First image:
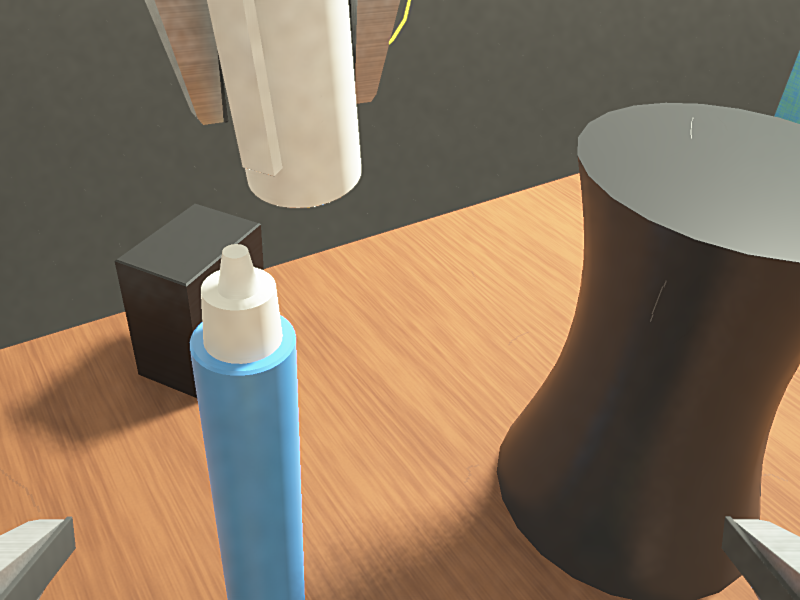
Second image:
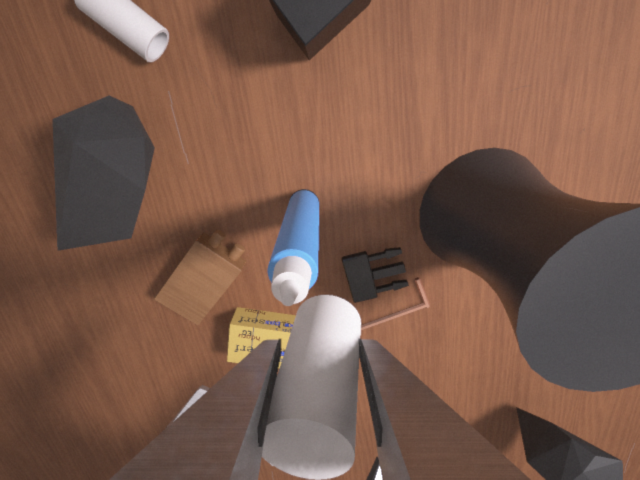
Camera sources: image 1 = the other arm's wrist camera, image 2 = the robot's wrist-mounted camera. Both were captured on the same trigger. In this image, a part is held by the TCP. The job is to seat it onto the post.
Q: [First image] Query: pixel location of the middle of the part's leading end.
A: [304, 173]

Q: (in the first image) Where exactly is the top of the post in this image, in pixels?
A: [235, 251]

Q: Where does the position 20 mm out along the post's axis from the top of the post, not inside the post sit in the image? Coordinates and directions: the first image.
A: [226, 154]

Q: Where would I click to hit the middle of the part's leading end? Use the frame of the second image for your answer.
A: [328, 320]

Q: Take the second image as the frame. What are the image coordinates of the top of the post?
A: [287, 300]

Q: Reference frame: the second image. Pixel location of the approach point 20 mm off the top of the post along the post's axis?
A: [281, 336]

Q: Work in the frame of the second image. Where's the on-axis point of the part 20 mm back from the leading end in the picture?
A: [319, 369]

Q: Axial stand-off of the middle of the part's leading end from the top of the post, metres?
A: 0.0133 m

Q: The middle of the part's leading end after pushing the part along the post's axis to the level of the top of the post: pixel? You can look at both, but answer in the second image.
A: [327, 298]

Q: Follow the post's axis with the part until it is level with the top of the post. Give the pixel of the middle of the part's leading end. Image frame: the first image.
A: [306, 233]

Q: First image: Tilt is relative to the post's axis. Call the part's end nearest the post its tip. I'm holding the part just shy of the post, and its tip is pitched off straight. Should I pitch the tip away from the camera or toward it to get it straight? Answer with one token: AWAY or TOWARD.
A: TOWARD

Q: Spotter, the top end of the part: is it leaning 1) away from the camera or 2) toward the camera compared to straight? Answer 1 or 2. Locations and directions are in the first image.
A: 2

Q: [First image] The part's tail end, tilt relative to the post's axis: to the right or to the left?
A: Left

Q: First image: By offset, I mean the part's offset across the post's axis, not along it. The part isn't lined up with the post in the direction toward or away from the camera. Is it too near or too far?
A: Too far

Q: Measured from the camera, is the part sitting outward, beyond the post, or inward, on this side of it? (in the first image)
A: Outward
